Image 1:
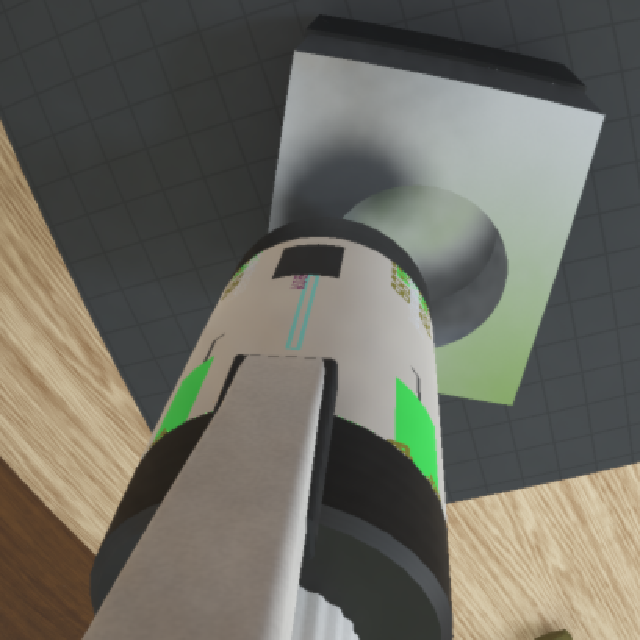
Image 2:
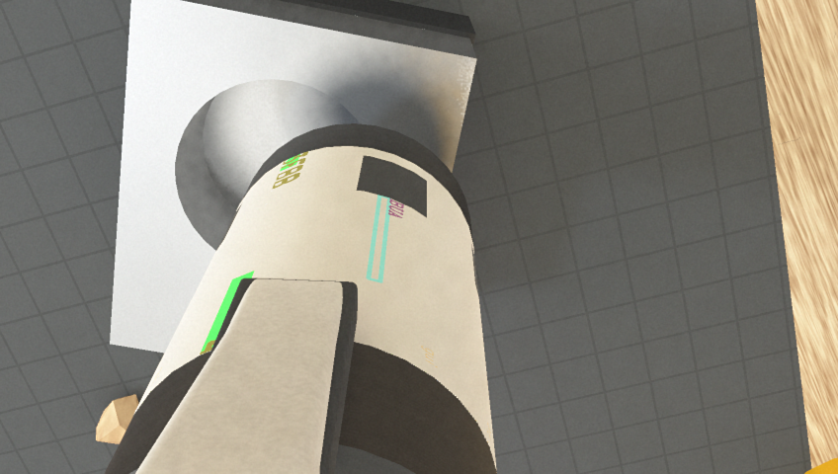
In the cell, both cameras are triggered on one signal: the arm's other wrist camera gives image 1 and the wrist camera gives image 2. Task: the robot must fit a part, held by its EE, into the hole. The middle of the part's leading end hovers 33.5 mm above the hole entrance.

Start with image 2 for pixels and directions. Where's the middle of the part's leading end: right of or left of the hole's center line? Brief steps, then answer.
Leading end at (357, 230), hole at (277, 181)
Gap along the axis ≈ 33.5 mm
Pushed straight in, it lands at (364, 189)
Its miss has a component of 84.9 px right
Scale that way ≈ 3.29 px/mm
Offset = 84.9 / 3.29 = 25.8 mm
So: Right
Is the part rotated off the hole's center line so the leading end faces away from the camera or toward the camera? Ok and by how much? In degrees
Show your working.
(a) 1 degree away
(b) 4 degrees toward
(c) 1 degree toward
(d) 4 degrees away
If it were straight, the part would be seen about 22° from end-on
It's seen about 26° from end-on
Its tail end leans 26 - 22 = 4° away from the camera, so its leading end points toward the camera
So: b
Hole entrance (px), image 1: (416, 271)
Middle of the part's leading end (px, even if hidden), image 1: (328, 311)
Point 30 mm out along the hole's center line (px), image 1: (416, 315)
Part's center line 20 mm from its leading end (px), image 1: (322, 342)
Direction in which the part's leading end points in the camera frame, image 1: [0.01, -0.44, 0.90]
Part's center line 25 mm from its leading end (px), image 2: (349, 274)
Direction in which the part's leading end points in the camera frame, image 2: [0.01, -0.44, 0.90]
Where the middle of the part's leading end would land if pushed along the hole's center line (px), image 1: (338, 263)
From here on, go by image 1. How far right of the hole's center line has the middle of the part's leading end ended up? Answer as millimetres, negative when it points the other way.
-26.6
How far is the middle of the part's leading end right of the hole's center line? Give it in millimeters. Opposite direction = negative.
-26.6
